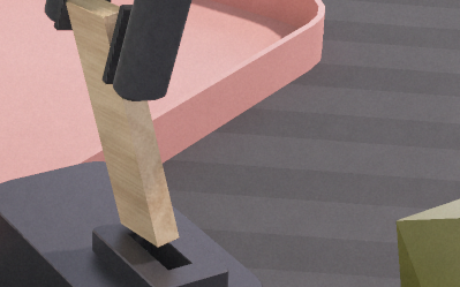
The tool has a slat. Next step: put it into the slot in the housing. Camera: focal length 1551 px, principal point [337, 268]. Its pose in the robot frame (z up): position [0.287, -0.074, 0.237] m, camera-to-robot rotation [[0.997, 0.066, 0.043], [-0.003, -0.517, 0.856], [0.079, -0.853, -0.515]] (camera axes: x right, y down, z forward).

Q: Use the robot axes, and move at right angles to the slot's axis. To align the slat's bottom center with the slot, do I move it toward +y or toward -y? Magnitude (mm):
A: 3.2 mm -y
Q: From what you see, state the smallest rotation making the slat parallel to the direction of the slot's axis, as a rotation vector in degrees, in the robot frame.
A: [2, 13, 0]
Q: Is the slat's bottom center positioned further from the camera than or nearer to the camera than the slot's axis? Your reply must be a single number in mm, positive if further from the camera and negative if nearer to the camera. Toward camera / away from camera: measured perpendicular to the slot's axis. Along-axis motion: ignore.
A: 3.5
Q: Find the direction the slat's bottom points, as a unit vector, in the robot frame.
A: [0.23, -0.04, -0.97]
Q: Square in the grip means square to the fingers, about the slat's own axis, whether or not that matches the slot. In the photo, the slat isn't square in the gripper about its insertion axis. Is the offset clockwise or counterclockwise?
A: Counterclockwise
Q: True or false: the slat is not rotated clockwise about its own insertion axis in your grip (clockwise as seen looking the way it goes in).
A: True
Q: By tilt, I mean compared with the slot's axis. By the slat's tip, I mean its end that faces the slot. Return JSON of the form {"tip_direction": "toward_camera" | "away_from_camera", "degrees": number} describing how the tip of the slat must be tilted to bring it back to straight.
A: {"tip_direction": "away_from_camera", "degrees": 3}
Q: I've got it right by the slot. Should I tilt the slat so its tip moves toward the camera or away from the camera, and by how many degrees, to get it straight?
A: Tip away from the camera, 3°
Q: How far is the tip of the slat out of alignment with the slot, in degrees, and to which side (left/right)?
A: 13 degrees, right
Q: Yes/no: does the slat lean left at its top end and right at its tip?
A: yes
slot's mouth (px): [159, 248]
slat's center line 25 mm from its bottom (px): [128, 142]
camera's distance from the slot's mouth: 39.5 cm
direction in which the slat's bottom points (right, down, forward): [0.15, 0.86, 0.48]
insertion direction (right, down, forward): [-0.08, 0.85, 0.52]
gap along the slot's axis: 2.9 mm
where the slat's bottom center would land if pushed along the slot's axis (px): [149, 241]
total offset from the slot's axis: 4.3 mm
